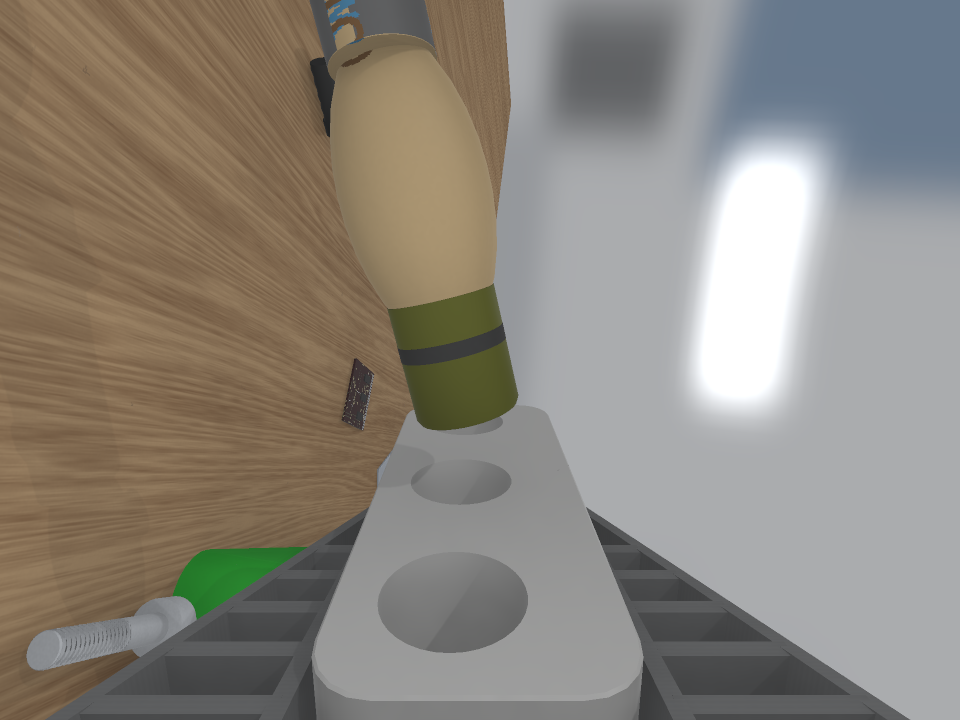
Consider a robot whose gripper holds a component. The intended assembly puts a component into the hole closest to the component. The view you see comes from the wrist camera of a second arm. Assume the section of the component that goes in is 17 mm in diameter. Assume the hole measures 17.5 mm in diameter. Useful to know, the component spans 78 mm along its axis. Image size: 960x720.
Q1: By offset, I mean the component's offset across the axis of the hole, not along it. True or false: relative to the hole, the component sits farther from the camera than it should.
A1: False
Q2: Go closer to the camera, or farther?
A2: Farther.
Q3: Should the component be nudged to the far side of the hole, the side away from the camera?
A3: Yes
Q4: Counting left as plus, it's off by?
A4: -1.3 mm
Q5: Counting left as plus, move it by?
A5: 1.3 mm
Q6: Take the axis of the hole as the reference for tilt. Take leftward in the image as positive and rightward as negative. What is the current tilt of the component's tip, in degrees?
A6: -13°
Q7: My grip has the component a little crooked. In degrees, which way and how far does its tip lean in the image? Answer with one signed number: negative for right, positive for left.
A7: -13°
